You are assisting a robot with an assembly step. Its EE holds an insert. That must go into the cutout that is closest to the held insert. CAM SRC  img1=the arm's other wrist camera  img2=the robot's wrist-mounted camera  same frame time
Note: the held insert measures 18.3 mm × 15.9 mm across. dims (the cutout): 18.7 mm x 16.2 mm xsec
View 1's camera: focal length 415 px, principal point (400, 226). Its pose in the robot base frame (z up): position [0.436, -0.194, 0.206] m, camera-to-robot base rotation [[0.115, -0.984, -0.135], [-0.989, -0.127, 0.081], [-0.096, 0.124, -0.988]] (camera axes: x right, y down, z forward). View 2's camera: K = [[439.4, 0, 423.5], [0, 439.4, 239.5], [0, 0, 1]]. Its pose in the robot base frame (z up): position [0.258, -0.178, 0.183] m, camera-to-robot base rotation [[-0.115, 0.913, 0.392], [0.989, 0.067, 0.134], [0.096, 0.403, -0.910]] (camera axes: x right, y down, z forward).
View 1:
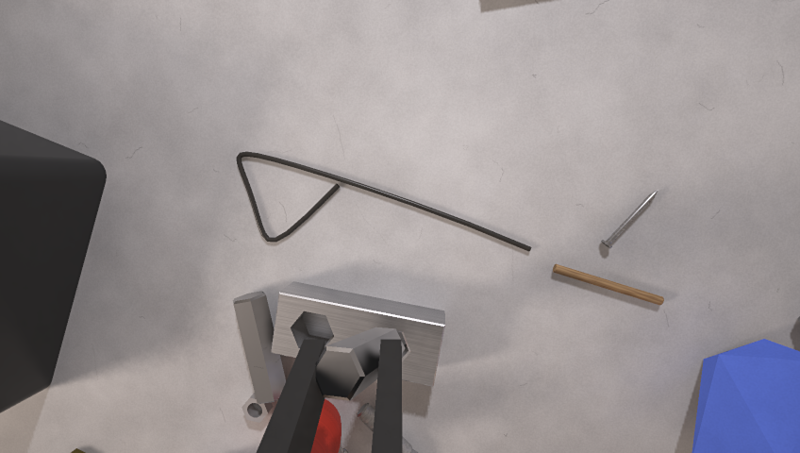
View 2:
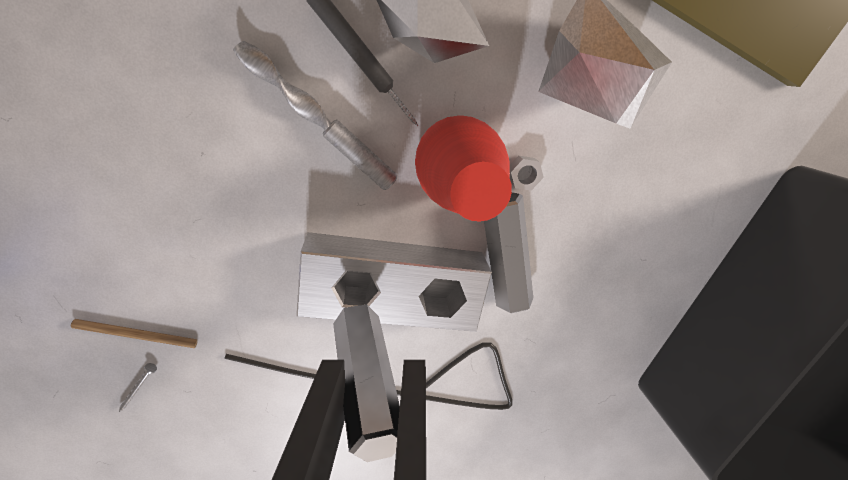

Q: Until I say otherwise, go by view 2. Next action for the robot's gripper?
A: Swing the insert's rear end 11° left and 13° closer to the camera, pivoting on its leading end. Twist it 9° clockwise, as seen from its rear end. Shift the insert 0.0008 m left and 0.0058 m closer to the camera. Then push it straight in.
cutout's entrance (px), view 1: (389, 347)
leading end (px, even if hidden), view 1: (385, 346)
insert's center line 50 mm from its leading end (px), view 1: (342, 370)
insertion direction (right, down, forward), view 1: [0.10, -0.12, 0.99]
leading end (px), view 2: (356, 317)
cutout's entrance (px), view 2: (356, 290)
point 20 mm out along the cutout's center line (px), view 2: (354, 317)
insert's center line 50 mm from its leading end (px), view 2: (376, 434)
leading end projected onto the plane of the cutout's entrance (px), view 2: (357, 302)
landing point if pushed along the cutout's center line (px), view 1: (388, 335)
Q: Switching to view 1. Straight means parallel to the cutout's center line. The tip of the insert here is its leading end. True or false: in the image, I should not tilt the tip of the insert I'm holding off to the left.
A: False
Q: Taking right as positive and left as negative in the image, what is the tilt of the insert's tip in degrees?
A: 13°
